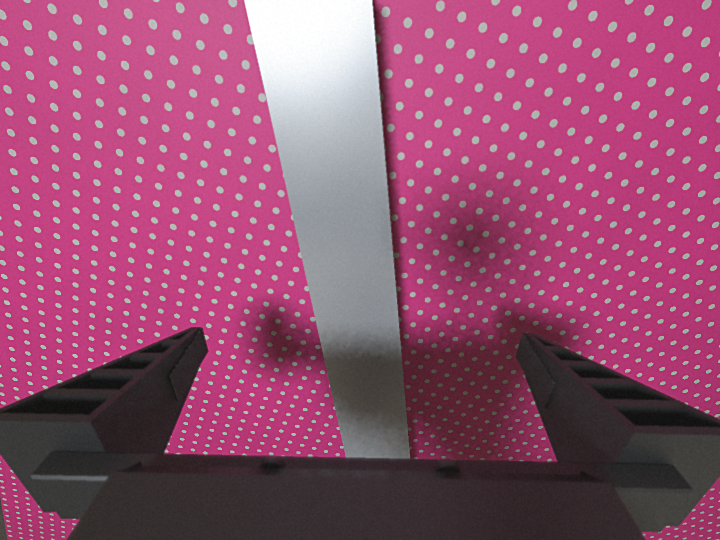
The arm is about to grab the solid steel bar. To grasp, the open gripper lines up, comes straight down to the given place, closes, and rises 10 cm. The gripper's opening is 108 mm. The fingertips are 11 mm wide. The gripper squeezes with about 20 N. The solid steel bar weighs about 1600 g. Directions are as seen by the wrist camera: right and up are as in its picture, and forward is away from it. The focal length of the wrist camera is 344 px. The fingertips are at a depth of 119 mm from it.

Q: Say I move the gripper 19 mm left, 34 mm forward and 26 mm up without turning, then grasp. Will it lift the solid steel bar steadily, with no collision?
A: No.
